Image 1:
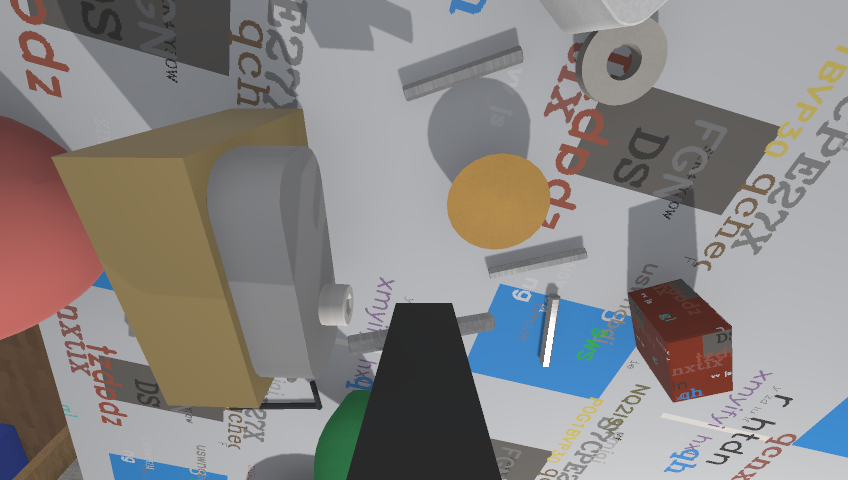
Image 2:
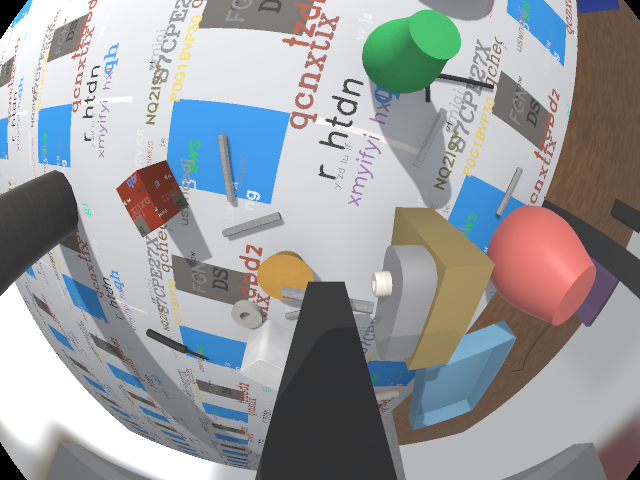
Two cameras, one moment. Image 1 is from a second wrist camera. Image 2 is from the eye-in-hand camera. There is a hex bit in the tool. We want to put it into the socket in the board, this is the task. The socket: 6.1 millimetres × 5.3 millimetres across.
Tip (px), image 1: [348, 345]
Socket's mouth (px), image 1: [349, 304]
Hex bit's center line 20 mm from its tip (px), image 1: [419, 333]
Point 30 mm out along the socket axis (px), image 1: [444, 307]
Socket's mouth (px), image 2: [373, 284]
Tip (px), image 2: [373, 308]
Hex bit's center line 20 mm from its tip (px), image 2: [329, 300]
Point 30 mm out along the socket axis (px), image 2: [313, 286]
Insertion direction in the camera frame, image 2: [1.00, -0.02, 0.04]
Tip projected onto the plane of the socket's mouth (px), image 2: [381, 307]
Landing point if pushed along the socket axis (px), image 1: [335, 345]
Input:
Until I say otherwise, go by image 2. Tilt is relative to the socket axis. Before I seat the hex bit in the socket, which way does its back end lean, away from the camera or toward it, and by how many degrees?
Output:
Away from the camera, by 12.8 degrees.
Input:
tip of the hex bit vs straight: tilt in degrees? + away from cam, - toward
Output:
-12.8°
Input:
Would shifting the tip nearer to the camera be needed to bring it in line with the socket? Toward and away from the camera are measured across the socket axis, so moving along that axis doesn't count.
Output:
No
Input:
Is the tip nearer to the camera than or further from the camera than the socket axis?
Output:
Nearer
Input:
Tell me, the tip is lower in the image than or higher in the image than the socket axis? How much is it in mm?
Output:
11.1 mm lower
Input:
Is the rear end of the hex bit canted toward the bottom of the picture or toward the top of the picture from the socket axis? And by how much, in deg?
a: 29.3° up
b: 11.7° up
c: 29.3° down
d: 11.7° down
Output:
b
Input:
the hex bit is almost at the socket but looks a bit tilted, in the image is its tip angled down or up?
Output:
its tip is angled down.
